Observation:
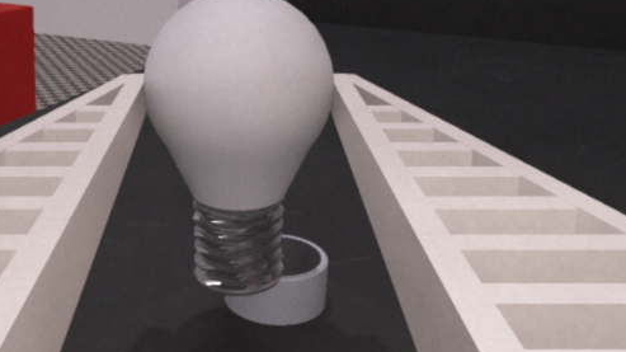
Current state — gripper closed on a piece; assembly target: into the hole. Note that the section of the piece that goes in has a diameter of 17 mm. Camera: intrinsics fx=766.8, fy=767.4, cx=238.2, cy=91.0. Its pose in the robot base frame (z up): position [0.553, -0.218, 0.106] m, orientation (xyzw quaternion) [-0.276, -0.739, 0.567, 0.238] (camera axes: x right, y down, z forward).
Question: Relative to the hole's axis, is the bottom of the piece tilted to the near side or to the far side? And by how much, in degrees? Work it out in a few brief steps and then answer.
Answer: If it were straight, the piece would be seen about 62° from end-on
It's seen about 62° from end-on
Its back end leans 62 - 62 = 0°
Final answer: 0°
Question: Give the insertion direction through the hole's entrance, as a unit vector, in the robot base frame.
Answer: [0.00, 0.00, -1.00]
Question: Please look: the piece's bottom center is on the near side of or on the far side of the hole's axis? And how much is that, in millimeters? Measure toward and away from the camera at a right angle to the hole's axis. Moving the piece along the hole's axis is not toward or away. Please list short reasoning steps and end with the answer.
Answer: Bottom at (238, 275), hole at (277, 254)
Gap along the axis ≈ 0.4 mm
Pushed straight in, it lands at (238, 277)
Its miss has a component of 24.7 px to the near side
Scale that way ≈ 2.38 px/mm
Offset = 24.7 / 2.38 = 10.4 mm
Final answer: near side, 10.4 mm
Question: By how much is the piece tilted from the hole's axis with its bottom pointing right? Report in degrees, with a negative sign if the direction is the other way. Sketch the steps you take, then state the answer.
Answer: Bottom at (238, 275)
50 mm back along its center line: (238, 12)
If it were straight, that would be at (249, 12)
The difference has a component of 10.3 px left
At about 5.79 px/mm, that's 10.3 / 5.79 = 1.8 mm
Its back end leans asin(1.8 / 50) = 2° that way, so its bottom points right
Final answer: 2
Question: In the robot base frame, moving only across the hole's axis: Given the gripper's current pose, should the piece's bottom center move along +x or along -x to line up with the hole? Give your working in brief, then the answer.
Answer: Move right ≈ 7.4 mm, along [-0.70, 0.71, 0.00]
Move to the far side ≈ 10.4 mm, along [-0.71, -0.70, 0.00]
x: 7.4 × -0.7 + 10.4 × -0.71 = -12.6 mm
Final answer: -x
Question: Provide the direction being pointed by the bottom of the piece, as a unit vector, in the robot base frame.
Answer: [-0.03, 0.02, -1.00]
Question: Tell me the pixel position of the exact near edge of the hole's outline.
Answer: (277, 275)
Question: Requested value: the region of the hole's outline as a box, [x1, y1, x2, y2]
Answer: [233, 235, 321, 276]
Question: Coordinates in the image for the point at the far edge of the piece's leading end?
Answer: (240, 256)
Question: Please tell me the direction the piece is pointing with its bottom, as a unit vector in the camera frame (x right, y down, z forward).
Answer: [0.00, 0.97, 0.26]
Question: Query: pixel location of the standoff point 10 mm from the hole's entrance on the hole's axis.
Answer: (279, 208)
